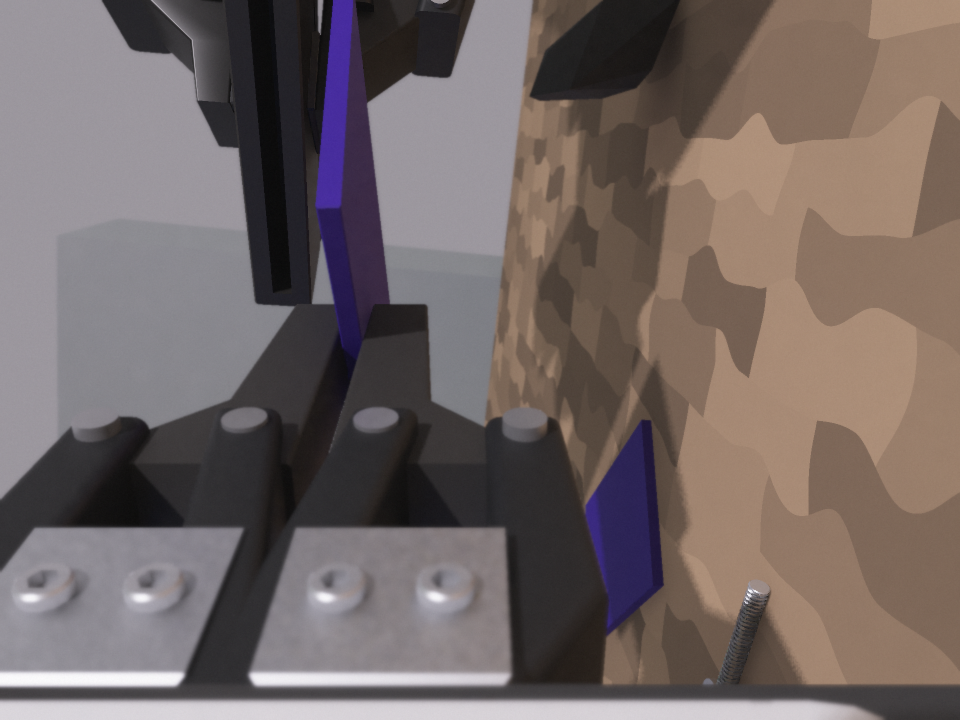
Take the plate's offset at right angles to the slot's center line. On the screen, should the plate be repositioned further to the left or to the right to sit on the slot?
It should be repositioned further to the left.

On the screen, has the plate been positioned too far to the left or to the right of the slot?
It has been positioned too far to the right.

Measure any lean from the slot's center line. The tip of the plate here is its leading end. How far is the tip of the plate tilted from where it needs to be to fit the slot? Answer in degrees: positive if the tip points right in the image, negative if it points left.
-3°

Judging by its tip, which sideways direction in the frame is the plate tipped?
Left

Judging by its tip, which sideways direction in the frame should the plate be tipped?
Right

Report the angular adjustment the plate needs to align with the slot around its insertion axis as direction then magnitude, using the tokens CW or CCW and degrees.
CW 6

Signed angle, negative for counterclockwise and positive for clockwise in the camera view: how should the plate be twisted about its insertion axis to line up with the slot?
6°

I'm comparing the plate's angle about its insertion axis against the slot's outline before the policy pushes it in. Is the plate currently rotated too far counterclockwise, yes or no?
Yes.

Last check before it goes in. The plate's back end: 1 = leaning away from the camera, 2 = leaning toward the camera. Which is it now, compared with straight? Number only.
1

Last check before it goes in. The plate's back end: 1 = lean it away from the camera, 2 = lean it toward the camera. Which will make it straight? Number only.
2
